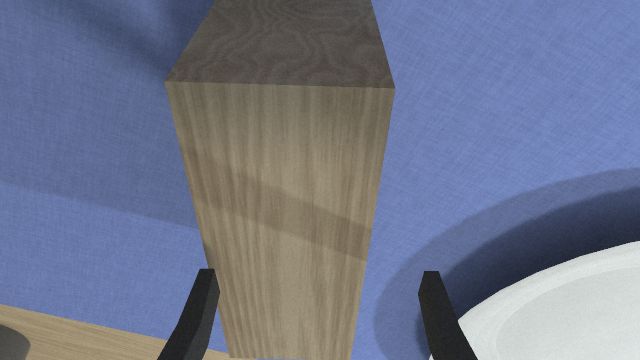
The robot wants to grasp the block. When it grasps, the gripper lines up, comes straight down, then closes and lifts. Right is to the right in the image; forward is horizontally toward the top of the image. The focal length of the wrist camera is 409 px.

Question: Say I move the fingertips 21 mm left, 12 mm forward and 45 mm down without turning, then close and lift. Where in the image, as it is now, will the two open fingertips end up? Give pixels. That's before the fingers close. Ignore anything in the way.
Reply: (183, 166) and (353, 168)

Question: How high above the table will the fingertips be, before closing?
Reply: 30 mm

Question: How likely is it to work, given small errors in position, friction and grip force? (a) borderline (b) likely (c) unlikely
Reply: c

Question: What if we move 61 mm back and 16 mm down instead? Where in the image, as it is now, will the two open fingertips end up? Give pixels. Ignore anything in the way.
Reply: (245, 332) and (393, 333)
